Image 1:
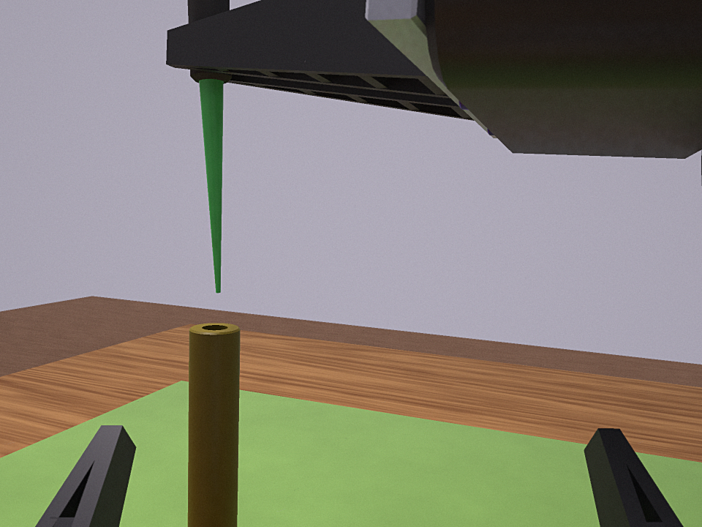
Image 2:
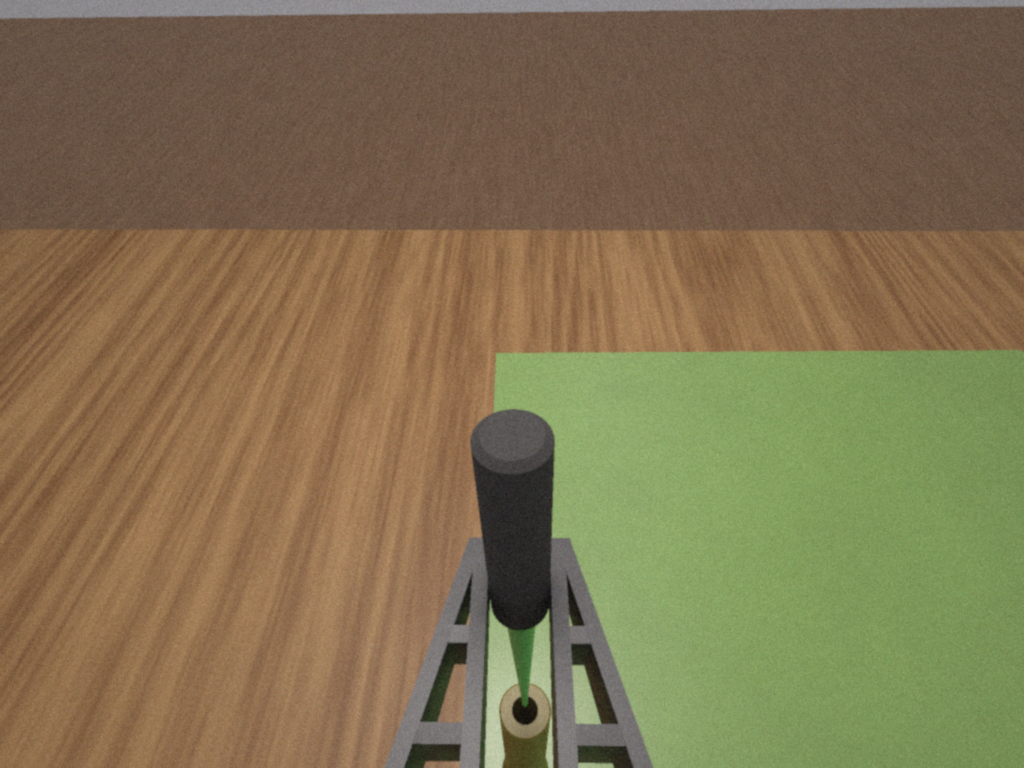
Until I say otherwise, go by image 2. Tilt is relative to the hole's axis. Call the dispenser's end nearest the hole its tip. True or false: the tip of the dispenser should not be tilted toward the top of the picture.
False
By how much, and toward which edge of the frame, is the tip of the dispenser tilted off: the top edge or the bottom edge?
2° toward the bottom edge
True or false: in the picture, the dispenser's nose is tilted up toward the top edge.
False
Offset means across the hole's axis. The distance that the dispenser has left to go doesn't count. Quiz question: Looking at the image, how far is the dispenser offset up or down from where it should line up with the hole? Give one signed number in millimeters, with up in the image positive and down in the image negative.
-1 mm
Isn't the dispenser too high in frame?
No
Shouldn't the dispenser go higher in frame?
Yes
